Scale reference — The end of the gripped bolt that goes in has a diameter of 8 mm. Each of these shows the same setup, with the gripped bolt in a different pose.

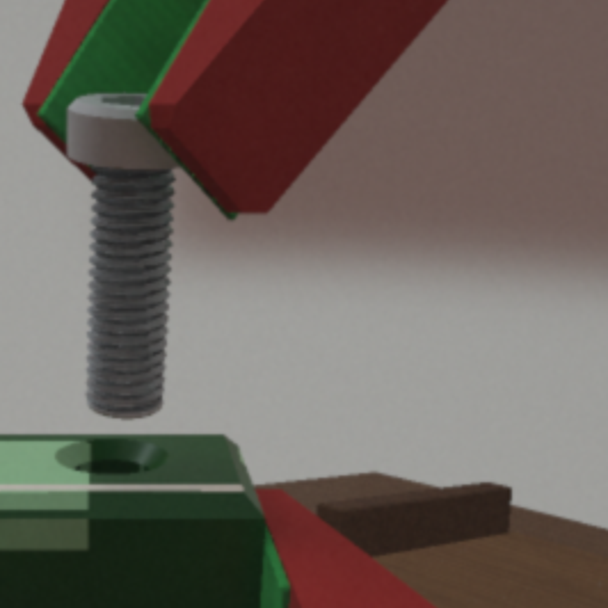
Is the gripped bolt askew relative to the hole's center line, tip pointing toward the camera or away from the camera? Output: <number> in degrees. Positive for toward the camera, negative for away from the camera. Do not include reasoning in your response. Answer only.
-7.9
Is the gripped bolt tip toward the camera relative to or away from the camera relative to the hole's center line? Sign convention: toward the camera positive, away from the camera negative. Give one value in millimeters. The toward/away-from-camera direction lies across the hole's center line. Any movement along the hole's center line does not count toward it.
+1.7

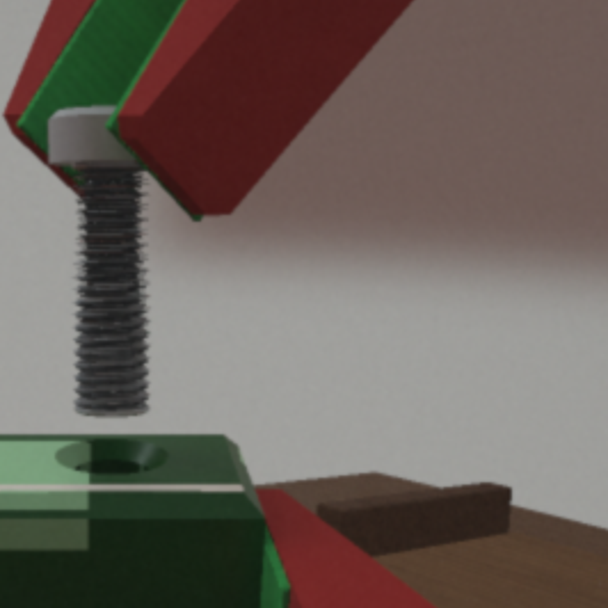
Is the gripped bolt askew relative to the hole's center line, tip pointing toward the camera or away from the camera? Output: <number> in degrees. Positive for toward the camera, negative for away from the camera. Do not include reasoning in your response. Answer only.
+6.3
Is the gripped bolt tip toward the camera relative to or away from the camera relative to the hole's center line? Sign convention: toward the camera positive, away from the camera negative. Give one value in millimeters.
-0.1

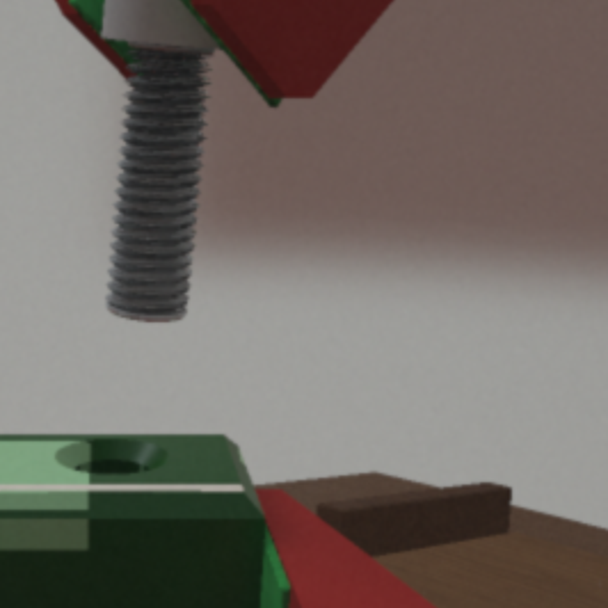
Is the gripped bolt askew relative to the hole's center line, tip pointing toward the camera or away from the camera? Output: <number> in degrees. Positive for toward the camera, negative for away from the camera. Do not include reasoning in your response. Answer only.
-4.6
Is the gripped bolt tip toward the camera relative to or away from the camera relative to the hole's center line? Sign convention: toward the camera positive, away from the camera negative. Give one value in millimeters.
+6.2

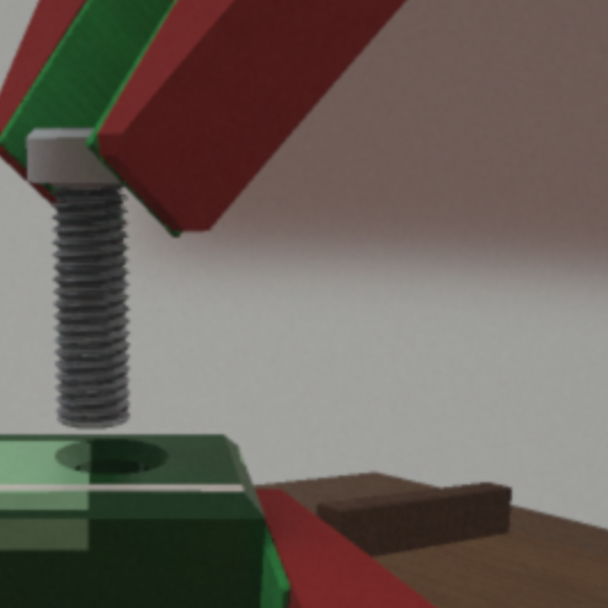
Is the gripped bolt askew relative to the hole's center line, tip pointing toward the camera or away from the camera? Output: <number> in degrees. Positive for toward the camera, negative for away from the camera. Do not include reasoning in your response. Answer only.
+0.9
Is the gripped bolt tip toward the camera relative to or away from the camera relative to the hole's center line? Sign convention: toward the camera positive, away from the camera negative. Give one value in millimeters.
-3.4

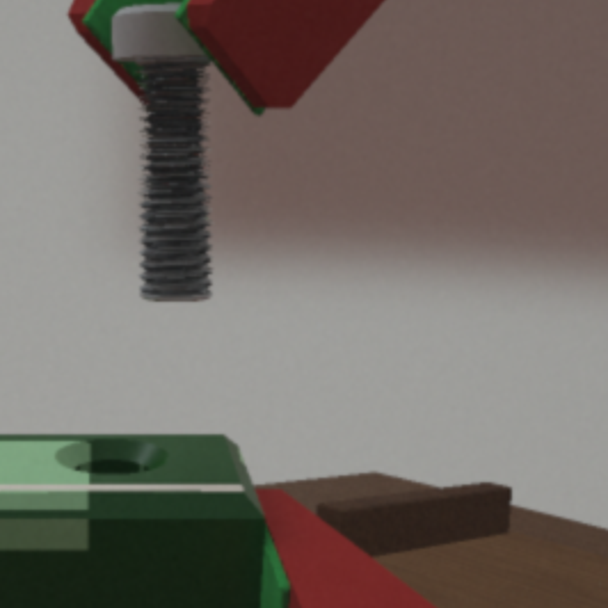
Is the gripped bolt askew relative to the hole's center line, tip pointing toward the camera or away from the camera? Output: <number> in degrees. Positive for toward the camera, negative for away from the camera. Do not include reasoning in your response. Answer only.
+1.5
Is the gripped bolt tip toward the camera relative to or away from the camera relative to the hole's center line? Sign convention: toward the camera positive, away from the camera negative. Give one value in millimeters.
-7.3

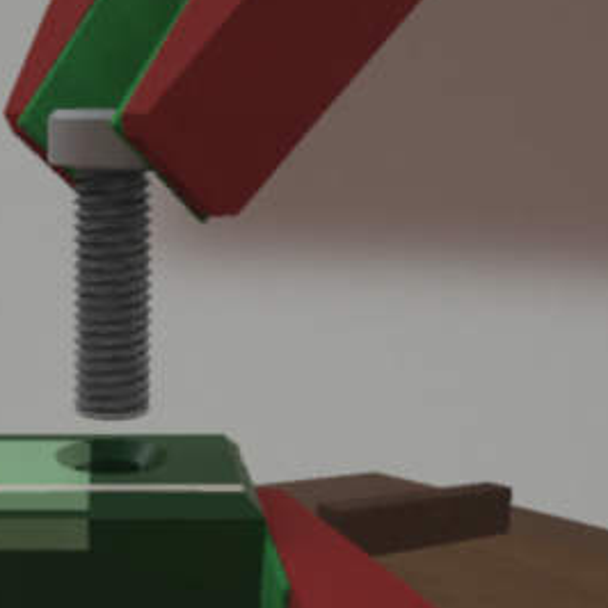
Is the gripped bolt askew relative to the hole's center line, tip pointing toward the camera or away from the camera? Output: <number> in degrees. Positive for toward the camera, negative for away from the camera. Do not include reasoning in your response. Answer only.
0.0
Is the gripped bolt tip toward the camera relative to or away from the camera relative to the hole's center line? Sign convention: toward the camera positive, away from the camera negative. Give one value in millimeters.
0.0

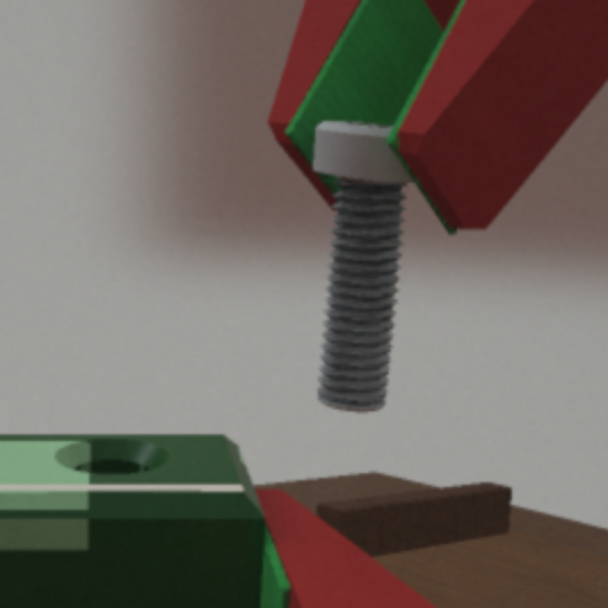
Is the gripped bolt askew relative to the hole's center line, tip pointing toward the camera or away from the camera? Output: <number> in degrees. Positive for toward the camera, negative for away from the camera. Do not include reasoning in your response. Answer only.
-1.5
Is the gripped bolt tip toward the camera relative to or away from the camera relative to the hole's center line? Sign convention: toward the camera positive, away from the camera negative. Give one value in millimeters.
-10.6

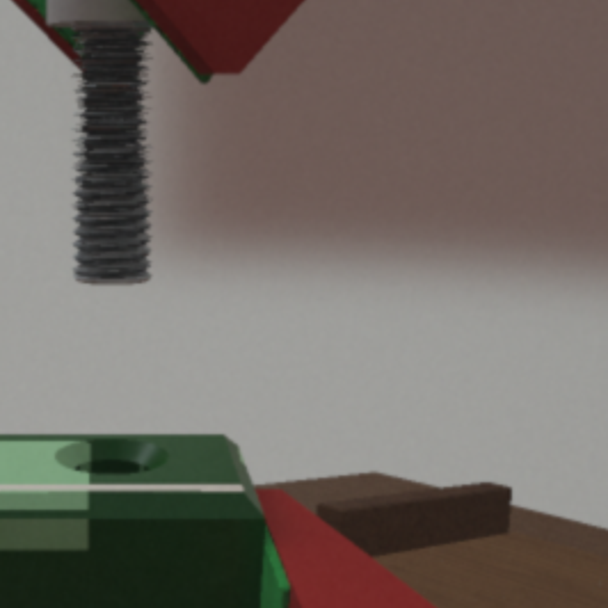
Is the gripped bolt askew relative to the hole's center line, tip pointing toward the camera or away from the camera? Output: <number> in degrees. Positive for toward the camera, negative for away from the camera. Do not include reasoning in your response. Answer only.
-0.1
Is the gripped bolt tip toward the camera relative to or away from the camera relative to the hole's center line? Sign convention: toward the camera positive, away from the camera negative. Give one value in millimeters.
0.0
